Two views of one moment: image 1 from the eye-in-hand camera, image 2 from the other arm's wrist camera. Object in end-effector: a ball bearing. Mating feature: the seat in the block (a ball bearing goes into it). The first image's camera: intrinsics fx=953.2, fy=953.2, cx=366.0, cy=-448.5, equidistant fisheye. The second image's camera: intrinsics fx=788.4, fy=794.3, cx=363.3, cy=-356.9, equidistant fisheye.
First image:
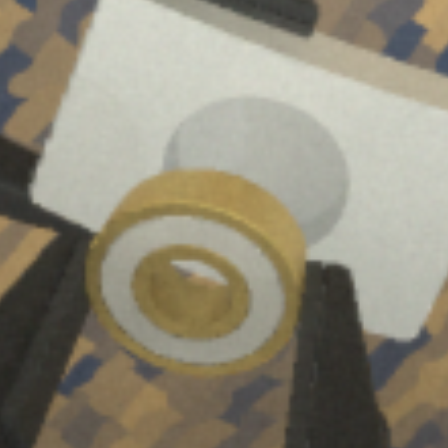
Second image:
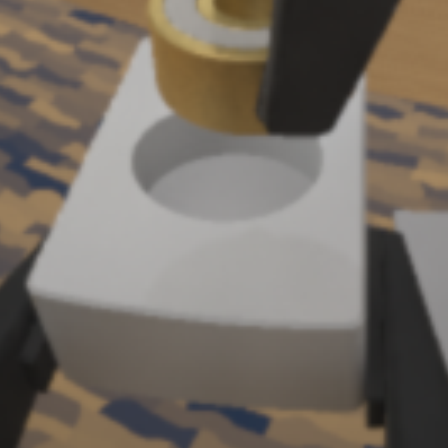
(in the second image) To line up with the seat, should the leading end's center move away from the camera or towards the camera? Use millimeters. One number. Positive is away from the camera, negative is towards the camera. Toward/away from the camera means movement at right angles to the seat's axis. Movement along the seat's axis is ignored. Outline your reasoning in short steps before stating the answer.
The second image: leading end at [257, 73], seat at [226, 156]
The first image: leading end at [206, 255], seat at [254, 180]
Let g be the gap along the axis, d the offset away from the second image's camera, and s the offset to the right in the second image
s ≈ 4.0 mm
In the second image it looks 8.3 mm out along the axis: 0.76 g + 0.65 d - 0.02 s = 8.3
In the first image it looks -2.2 mm across the axis (right is positive): 0.99 d + 0.12 s = -2.2
Solving: g = 13.3 mm, d = -2.7 mm
Answer: 2.7
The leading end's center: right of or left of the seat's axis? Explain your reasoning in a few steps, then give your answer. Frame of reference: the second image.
Leading end at [257, 73], seat at [226, 156]
Gap along the axis ≈ 13.4 mm
Pushed straight in, it lands at [264, 170]
Its miss has a component of 36.5 px right
Scale that way ≈ 9.22 px/mm
Offset = 36.5 / 9.22 = 4.0 mm
Answer: Right
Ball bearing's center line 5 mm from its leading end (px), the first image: [197, 276]
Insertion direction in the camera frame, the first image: [0.01, 0.26, 0.97]
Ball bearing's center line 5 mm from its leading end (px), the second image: [254, 32]
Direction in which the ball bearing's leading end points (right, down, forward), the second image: [0.00, 1.00, 0.08]
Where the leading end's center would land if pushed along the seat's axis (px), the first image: [225, 205]
